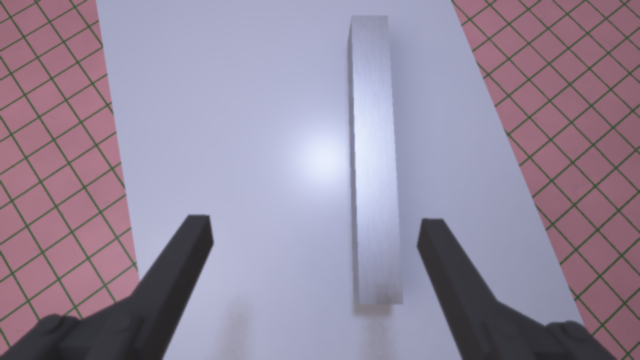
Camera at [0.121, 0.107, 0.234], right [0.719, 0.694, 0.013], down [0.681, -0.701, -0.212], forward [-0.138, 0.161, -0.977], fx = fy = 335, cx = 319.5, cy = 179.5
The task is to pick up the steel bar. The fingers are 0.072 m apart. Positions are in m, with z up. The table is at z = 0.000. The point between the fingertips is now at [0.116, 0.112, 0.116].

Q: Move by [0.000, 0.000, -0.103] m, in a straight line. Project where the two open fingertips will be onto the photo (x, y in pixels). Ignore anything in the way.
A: [260, 240] and [371, 242]

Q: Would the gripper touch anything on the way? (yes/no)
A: yes
